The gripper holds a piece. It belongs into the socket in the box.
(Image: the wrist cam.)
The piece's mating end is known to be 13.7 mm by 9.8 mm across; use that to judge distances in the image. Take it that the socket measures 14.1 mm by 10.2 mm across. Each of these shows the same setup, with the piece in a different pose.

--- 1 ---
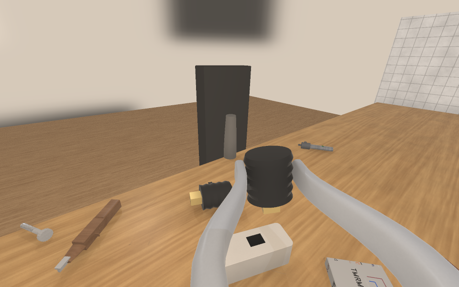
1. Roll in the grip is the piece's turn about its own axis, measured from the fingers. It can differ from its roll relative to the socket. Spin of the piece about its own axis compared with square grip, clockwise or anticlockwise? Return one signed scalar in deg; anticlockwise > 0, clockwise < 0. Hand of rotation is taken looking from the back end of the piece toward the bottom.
1

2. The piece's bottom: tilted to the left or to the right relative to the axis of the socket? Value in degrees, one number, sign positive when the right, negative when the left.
8

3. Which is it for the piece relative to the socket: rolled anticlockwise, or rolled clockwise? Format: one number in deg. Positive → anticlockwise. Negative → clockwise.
-14

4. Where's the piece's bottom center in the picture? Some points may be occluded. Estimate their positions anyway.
(270, 209)

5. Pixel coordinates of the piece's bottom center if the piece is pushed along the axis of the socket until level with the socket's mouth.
(266, 239)

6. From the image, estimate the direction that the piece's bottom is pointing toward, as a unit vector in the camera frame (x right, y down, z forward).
[0.11, 0.92, 0.37]

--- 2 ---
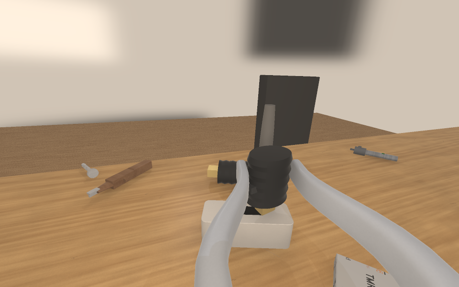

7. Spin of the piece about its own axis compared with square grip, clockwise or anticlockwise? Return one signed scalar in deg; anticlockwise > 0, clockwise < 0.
27

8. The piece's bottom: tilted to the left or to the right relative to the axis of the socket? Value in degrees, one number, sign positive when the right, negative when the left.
0

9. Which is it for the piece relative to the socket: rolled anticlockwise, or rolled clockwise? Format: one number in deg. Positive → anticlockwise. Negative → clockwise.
31

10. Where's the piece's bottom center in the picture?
(264, 209)

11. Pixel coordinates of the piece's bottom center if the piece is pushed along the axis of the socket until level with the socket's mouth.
(264, 209)

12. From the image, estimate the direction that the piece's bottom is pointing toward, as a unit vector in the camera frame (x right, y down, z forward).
[-0.01, 0.93, 0.38]

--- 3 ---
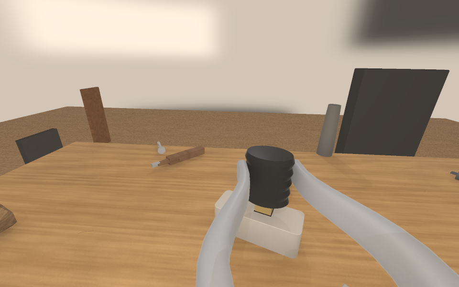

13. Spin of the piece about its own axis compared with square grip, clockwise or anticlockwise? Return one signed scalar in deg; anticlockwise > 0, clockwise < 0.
-28

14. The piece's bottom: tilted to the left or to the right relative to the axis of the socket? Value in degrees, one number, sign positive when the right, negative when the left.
0

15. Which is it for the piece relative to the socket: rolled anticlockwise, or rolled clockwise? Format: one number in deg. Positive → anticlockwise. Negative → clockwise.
0

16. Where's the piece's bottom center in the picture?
(264, 209)

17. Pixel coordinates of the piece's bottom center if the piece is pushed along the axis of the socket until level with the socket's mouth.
(264, 209)

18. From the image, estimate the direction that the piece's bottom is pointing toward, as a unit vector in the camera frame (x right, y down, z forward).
[-0.01, 0.93, 0.37]
